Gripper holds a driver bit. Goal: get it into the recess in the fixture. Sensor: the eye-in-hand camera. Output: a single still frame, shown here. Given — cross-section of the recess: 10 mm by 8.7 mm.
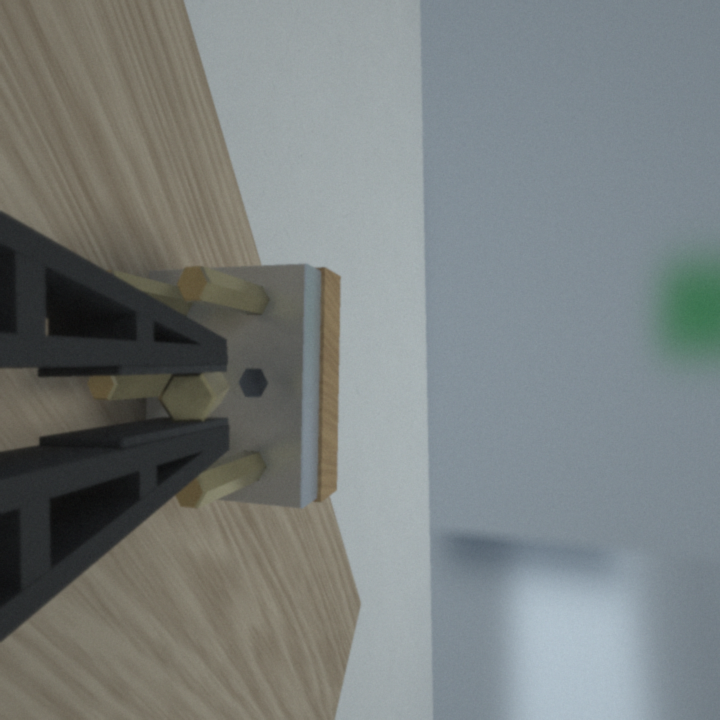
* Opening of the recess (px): (253, 382)
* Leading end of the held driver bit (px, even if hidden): (210, 386)
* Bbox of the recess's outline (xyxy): [239, 368, 267, 397]
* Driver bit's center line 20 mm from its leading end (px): (202, 391)
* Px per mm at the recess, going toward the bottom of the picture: 3.3
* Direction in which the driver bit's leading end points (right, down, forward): [-0.21, 0.01, 0.98]
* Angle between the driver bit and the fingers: 29 degrees
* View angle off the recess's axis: 28 degrees
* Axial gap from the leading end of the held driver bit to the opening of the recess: 23.3 mm
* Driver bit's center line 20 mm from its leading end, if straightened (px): (157, 390)
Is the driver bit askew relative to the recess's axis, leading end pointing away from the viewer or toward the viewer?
Away
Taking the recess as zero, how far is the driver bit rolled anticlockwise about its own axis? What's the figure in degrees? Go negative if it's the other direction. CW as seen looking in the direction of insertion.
2
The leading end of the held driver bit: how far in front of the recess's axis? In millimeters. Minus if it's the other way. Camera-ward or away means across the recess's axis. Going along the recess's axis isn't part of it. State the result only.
0.5
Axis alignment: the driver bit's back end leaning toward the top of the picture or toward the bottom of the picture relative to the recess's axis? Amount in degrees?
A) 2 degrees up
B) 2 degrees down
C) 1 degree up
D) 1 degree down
B
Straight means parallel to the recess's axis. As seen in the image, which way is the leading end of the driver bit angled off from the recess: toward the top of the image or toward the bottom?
top
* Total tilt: 28 degrees
